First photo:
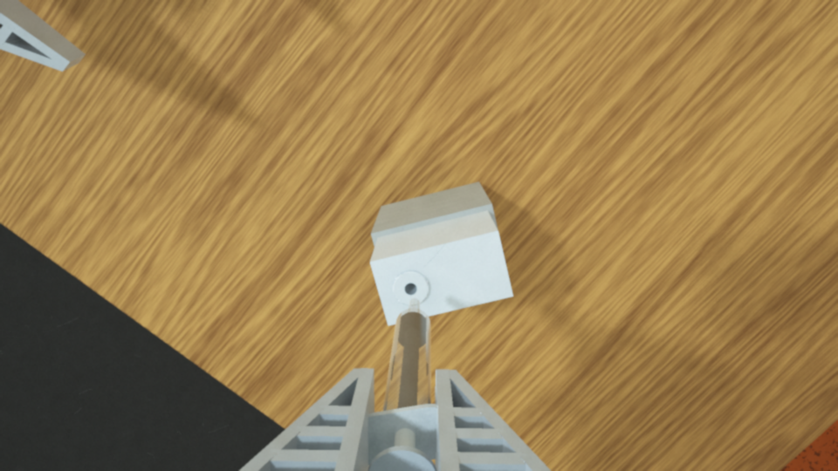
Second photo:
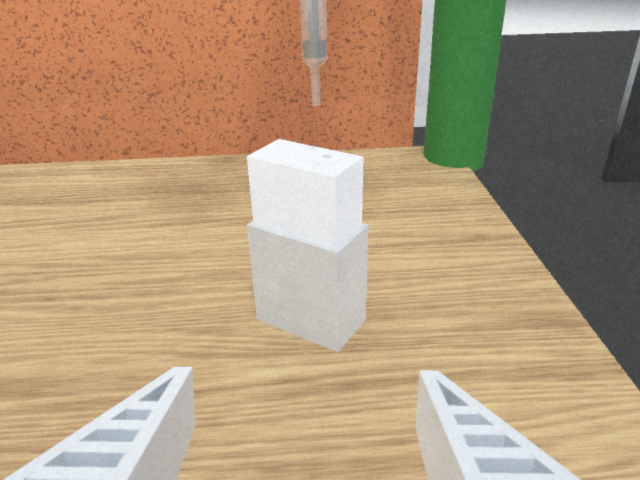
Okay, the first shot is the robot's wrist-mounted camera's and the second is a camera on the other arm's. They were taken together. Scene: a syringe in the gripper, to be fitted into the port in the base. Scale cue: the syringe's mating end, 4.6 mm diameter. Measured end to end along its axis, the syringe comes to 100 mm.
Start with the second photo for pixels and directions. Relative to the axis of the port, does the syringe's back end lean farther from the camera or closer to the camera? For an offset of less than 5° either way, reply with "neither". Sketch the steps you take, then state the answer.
If it were straight, the syringe would be seen about 73° from end-on
It's seen about 72° from end-on
Its back end leans 73 - 72 = 1° closer to the camera, so its tip points farther from the camera
Final answer: neither
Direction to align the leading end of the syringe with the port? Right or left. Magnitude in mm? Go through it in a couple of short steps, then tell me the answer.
Tip at (316, 104), port at (326, 156)
Gap along the axis ≈ 26.7 mm
Pushed straight in, it lands at (317, 157)
Its miss has a component of 8.8 px left
Scale that way ≈ 2.01 px/mm
Offset = 8.8 / 2.01 = 4.4 mm
Final answer: 4.4 mm right
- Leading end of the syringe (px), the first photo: (414, 302)
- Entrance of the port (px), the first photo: (410, 289)
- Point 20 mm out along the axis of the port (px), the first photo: (409, 306)
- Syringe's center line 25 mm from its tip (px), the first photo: (412, 329)
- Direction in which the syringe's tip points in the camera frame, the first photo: [0.01, -0.21, 0.98]
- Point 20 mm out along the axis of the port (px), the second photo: (325, 117)
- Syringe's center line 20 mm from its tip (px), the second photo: (314, 61)
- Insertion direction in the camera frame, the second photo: [0.02, 0.86, 0.52]
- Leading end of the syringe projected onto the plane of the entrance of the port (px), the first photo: (415, 279)
